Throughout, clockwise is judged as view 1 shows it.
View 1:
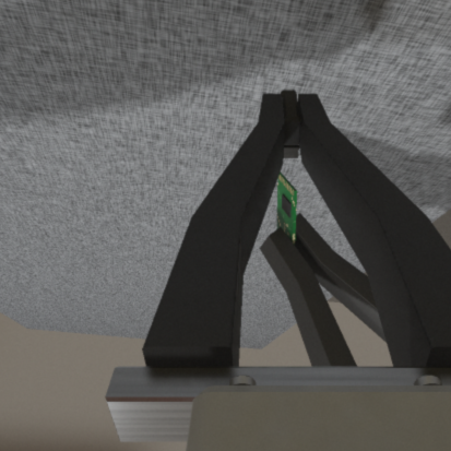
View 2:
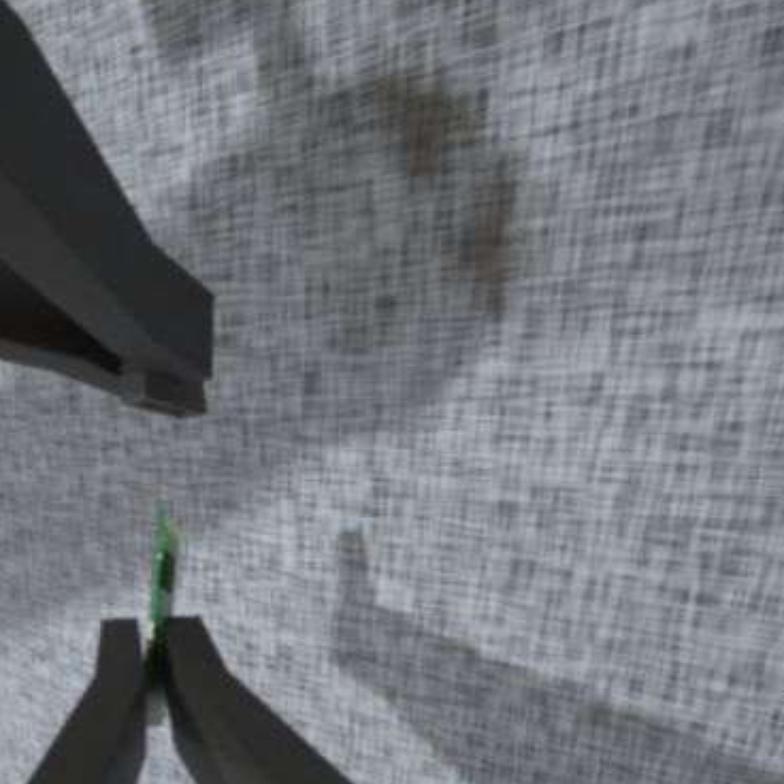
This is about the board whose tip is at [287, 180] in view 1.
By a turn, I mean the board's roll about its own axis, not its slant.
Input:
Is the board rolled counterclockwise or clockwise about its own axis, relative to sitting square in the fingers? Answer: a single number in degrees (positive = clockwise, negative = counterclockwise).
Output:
17
